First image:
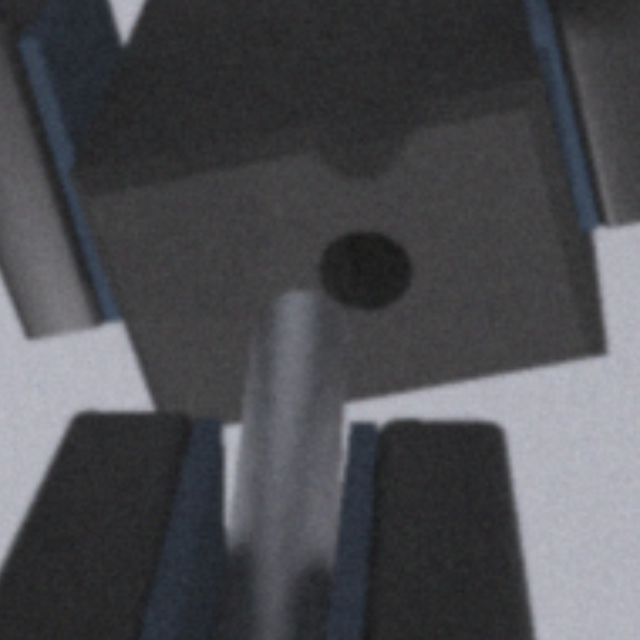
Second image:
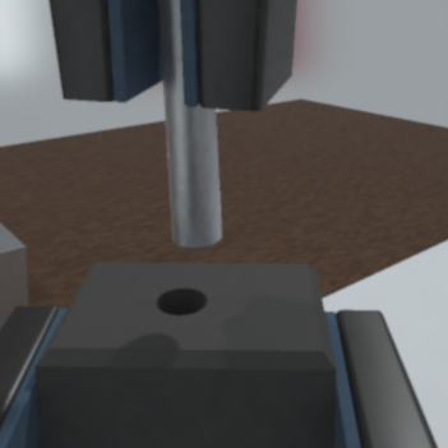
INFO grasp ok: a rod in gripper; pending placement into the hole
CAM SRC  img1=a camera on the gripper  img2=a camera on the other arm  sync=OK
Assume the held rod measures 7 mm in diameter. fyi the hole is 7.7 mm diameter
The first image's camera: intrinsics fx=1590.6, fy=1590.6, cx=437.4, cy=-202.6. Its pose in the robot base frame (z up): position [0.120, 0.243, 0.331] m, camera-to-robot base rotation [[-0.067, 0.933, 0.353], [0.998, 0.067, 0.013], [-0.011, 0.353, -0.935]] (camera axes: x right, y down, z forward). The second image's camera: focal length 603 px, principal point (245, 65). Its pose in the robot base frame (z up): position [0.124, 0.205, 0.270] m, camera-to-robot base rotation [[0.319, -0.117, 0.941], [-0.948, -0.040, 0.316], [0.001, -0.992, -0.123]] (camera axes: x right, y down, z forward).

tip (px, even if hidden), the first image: (301, 323)
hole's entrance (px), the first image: (365, 271)
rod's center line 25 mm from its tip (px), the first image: (278, 593)
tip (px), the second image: (197, 242)
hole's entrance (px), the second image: (181, 301)
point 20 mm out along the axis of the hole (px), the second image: (179, 174)
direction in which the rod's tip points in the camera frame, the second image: [0.04, 0.99, 0.14]
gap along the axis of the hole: 11.6 mm
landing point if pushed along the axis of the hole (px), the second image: (198, 318)
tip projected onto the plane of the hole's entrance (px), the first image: (316, 231)
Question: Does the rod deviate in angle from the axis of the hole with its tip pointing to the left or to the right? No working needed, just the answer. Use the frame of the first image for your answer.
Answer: left
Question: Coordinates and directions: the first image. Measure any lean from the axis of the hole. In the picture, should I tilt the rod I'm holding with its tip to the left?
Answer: No
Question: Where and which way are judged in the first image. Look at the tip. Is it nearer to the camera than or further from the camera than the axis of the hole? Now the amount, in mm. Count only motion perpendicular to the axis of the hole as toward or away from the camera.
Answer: nearer, 3.2 mm
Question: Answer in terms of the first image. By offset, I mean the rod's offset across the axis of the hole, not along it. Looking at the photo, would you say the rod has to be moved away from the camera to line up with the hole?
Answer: Yes
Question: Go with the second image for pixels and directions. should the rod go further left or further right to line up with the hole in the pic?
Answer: further left
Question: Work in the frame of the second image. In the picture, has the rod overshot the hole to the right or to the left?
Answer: It has overshot to the right.
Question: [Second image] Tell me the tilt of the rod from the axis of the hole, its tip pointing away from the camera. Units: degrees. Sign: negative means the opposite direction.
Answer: -1
